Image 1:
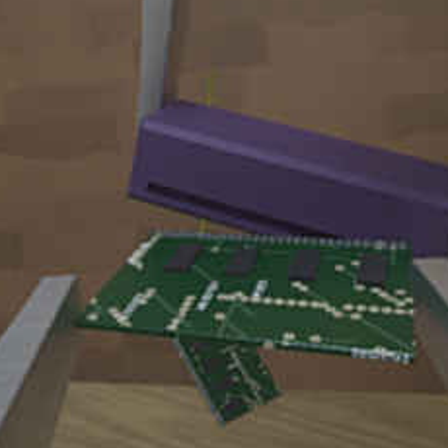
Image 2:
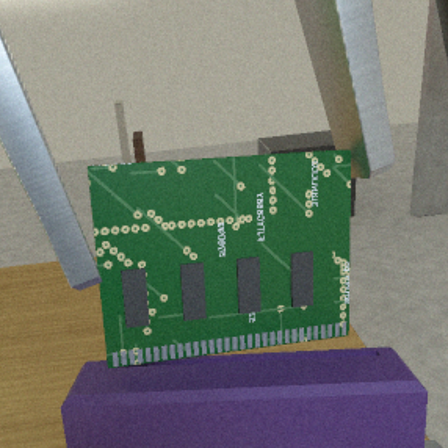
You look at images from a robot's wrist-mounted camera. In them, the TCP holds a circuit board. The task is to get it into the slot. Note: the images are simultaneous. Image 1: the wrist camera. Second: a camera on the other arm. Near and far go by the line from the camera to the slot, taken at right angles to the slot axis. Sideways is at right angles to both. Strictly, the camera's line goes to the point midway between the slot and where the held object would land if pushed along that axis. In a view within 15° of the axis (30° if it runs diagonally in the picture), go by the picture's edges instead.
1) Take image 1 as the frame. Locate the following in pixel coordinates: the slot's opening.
(266, 221)

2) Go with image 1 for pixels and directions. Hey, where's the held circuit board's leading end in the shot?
(275, 238)

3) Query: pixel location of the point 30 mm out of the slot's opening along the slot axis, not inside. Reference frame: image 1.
(242, 266)

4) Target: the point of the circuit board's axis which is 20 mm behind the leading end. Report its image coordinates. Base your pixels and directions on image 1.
(259, 274)

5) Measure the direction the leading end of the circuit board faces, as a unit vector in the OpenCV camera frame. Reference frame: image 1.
[0.33, -0.16, 0.93]

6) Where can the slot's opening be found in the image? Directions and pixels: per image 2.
(246, 359)

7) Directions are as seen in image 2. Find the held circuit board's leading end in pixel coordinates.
(232, 350)

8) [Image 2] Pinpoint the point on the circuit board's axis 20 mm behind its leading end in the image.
(229, 273)

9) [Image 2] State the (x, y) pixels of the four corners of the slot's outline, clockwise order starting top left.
(118, 362), (376, 350), (380, 355), (117, 367)

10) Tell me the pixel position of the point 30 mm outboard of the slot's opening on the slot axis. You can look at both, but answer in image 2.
(241, 240)

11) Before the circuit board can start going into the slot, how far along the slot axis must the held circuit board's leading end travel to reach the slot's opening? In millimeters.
0.9 mm

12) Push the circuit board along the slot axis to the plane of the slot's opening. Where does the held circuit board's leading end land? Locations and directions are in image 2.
(233, 354)

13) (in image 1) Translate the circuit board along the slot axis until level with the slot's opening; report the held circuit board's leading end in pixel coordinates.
(276, 237)

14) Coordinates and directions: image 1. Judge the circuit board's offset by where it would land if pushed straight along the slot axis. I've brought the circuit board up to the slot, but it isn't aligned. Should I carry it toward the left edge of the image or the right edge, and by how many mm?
The left edge, 3.9 mm

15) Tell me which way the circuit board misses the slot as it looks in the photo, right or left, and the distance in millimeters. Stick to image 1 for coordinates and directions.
Right, 3.9 millimeters

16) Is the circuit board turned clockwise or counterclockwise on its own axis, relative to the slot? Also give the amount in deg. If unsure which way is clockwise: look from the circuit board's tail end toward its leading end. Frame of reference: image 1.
15° counterclockwise

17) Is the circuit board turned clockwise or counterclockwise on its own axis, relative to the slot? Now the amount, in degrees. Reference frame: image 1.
15° counterclockwise

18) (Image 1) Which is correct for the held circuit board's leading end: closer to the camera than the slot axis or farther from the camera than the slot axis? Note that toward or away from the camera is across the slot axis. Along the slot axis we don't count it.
Farther

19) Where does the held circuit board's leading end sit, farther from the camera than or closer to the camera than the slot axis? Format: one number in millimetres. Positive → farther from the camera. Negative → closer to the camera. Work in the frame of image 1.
2.6

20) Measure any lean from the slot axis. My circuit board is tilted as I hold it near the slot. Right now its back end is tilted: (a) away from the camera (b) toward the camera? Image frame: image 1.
a
